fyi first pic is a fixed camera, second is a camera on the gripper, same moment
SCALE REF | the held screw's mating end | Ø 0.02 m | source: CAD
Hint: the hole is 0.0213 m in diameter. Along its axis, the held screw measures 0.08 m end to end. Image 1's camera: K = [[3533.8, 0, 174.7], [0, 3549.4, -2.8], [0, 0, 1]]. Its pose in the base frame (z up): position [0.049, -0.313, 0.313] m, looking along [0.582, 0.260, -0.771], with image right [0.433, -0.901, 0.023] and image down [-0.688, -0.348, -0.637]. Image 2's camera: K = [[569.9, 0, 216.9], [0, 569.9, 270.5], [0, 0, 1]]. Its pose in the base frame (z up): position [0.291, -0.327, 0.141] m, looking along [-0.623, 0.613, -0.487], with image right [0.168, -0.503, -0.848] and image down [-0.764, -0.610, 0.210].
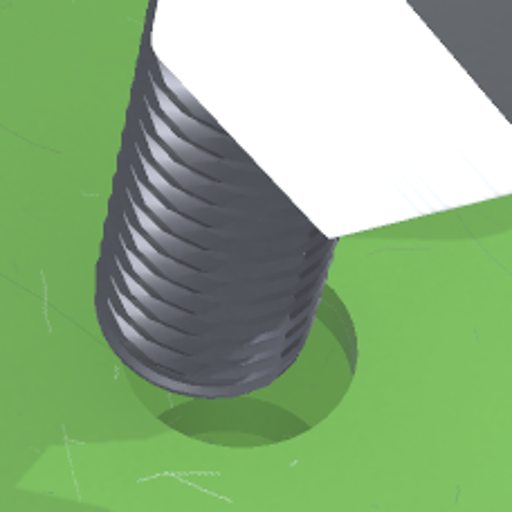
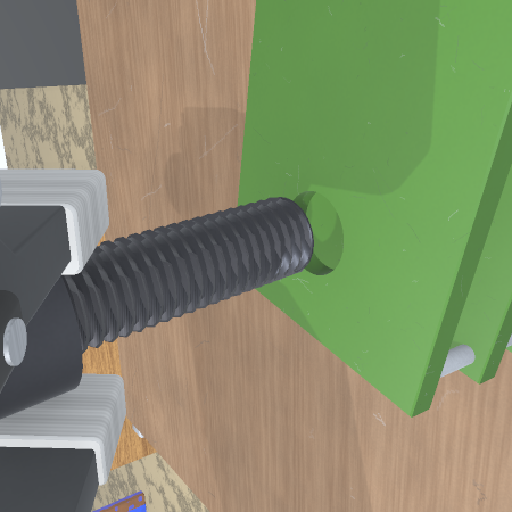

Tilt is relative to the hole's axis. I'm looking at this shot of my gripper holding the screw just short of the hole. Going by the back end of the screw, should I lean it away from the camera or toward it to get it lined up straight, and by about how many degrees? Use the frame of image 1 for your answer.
Away from the camera, 2°
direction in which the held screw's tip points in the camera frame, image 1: [-0.12, 0.61, 0.79]
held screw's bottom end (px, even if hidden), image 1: (202, 307)
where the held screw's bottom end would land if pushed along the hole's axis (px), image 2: (304, 230)
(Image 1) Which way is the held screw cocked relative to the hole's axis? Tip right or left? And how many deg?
left, 6°
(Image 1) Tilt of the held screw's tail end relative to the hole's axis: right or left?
right
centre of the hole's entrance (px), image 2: (313, 233)
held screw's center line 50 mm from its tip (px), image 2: (106, 291)
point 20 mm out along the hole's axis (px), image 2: (247, 249)
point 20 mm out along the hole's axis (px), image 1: (247, 213)
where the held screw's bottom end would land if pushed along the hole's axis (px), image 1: (200, 343)
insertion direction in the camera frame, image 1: [-0.02, 0.64, 0.77]
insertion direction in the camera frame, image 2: [0.85, -0.21, 0.49]
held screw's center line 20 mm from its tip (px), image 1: (233, 178)
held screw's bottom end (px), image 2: (286, 234)
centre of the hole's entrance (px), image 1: (239, 345)
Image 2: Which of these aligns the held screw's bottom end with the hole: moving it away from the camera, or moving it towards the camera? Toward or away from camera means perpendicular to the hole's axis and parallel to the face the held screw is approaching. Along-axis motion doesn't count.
towards
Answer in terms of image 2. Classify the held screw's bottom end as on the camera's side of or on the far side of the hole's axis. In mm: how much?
far side, 3.3 mm
